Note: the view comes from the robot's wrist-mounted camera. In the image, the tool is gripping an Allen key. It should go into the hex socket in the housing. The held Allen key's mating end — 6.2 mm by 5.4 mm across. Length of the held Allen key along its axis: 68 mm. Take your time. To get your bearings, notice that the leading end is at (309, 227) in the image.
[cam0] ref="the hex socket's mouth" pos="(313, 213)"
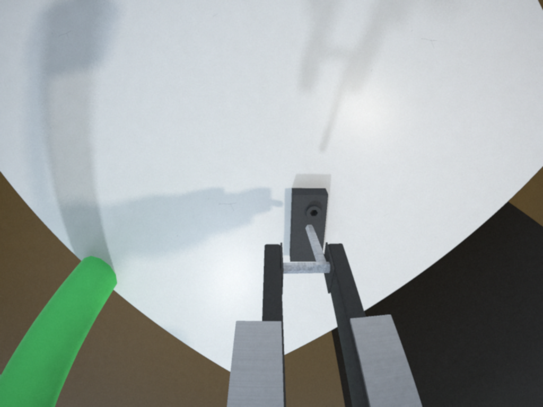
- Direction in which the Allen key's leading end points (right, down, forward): [0.00, -0.26, 0.96]
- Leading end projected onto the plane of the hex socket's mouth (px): (305, 210)
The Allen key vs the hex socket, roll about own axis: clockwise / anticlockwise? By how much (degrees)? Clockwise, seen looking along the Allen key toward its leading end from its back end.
Hard to tell from this view: somewhere between 21.0° clockwise and 16.0° anticlockwise. I'd look again from closer, or from another side.
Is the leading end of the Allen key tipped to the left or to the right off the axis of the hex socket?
Left
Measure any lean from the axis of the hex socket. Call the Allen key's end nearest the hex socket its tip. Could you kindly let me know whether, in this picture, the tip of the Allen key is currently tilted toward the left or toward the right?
The tip is tilted toward the left.
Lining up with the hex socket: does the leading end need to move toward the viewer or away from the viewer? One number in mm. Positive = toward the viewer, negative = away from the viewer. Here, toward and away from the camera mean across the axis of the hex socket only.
-5
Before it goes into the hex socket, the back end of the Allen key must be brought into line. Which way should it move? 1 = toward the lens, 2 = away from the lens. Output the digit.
2
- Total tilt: 9.0°
